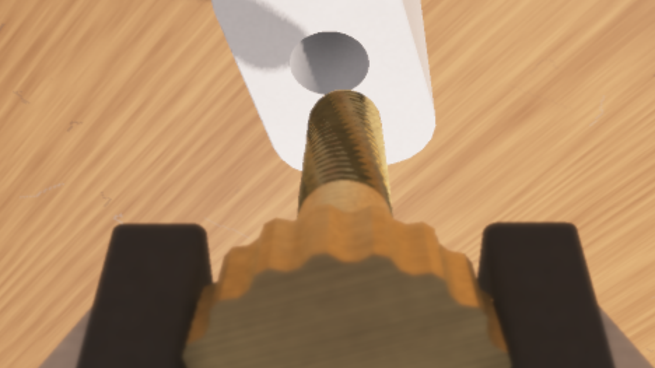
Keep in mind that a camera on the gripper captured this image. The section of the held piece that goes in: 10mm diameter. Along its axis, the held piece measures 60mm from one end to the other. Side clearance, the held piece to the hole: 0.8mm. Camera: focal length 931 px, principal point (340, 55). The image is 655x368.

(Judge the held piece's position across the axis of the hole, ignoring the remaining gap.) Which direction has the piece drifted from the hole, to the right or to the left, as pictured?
It has drifted to the right.
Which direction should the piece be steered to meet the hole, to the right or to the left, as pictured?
It should be steered to the left.
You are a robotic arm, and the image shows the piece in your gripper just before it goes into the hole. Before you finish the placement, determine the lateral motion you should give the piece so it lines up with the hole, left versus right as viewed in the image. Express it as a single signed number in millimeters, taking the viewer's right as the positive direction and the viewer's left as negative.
-2 mm
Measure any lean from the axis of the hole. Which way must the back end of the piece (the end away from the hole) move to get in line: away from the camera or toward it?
Away from the camera
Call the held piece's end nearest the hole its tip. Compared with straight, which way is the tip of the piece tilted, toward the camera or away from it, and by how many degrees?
Away from the camera, 21°
